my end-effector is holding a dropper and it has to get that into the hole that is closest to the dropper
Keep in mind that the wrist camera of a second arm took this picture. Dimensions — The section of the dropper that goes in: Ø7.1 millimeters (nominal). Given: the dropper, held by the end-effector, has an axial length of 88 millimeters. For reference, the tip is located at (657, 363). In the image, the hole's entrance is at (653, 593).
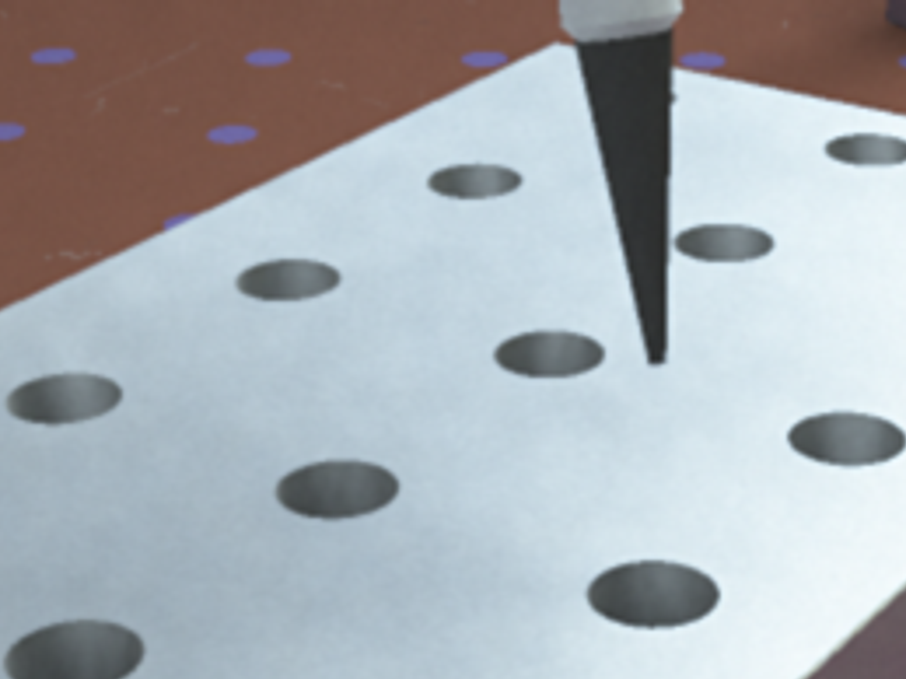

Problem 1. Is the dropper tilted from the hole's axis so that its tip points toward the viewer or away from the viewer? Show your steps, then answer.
If it were straight, the dropper would be seen about 66° from end-on
It's seen about 79° from end-on
Its top leans 79 - 66 = 13° away from the viewer, so its tip points toward the viewer
So: toward

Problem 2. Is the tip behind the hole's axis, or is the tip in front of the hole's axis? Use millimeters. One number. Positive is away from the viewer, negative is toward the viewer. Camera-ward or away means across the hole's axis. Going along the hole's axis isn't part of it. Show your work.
Tip at (657, 363), hole at (653, 593)
Gap along the axis ≈ 17.7 mm
Pushed straight in, it lands at (654, 573)
Its miss has a component of 20.4 px away from the viewer
Scale that way ≈ 6.37 px/mm
Offset = 20.4 / 6.37 = 3.2 mm
So: 3.2

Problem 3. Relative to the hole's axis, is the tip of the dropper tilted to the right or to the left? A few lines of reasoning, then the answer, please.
Tip at (657, 363)
20 mm back along its center line: (627, 73)
If it were straight, that would be at (662, 84)
The difference has a component of 35.6 px to the left
At about 14.37 px/mm, that's 35.6 / 14.37 = 2.5 mm
Its top leans asin(2.5 / 20) = 7° that way, so its tip points to the right
So: right

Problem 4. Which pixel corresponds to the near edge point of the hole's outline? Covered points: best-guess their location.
(652, 629)

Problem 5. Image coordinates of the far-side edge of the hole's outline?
(654, 560)
